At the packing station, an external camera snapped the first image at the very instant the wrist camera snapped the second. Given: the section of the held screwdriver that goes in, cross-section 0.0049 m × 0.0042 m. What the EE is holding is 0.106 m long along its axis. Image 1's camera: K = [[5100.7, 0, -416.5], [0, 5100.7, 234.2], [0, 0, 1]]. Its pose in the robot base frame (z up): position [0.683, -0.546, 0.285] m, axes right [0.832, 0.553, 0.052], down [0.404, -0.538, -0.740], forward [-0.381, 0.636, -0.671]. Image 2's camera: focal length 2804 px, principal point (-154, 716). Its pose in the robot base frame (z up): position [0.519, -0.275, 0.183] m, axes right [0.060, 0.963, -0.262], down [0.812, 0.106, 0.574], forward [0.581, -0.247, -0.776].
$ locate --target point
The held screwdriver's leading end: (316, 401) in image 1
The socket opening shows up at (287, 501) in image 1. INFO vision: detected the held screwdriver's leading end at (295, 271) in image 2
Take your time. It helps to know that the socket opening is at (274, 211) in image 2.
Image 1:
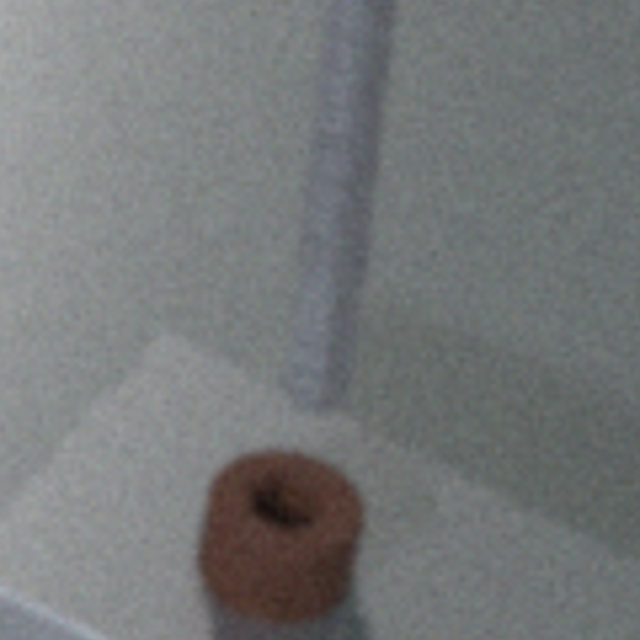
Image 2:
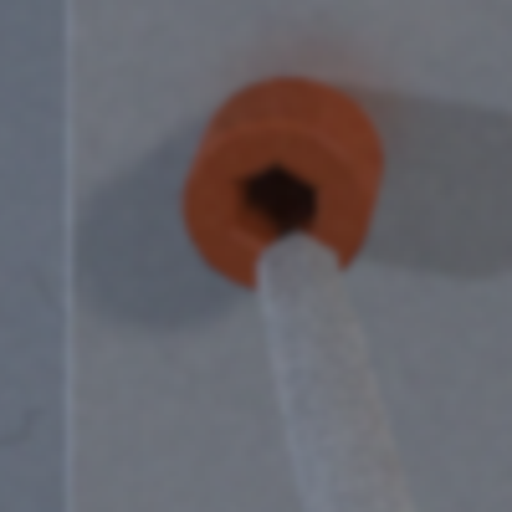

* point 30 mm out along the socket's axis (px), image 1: (351, 190)
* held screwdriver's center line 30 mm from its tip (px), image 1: (359, 18)
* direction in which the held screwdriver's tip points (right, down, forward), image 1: [-0.03, 0.89, 0.46]
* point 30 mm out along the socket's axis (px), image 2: (191, 462)
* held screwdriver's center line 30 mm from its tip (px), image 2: (345, 461)
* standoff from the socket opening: 8.0 mm
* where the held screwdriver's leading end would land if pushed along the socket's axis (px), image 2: (314, 210)
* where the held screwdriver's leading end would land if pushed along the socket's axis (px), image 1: (300, 481)
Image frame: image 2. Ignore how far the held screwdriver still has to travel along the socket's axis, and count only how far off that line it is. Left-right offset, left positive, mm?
-2.2 mm
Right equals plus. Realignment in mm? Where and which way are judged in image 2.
-2.2 mm
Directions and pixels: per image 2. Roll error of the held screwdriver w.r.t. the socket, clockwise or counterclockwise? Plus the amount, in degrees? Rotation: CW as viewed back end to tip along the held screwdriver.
0 deg
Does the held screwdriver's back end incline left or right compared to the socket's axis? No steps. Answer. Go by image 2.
right
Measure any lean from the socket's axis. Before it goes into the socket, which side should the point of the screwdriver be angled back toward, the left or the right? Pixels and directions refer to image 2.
It should be angled back toward the right.
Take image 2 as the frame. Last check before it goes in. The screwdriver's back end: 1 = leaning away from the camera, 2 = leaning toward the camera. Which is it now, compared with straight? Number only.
2
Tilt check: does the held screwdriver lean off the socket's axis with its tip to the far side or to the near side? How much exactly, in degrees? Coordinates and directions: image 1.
near side, 14 deg
